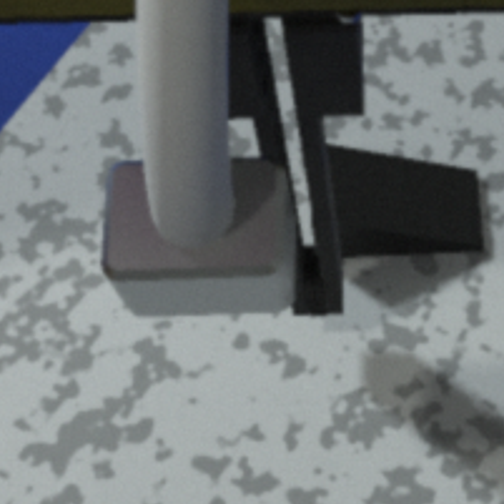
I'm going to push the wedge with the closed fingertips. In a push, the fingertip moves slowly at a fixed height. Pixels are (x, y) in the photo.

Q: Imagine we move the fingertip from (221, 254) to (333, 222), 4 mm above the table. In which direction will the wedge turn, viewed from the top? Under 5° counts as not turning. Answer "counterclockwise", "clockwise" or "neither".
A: neither
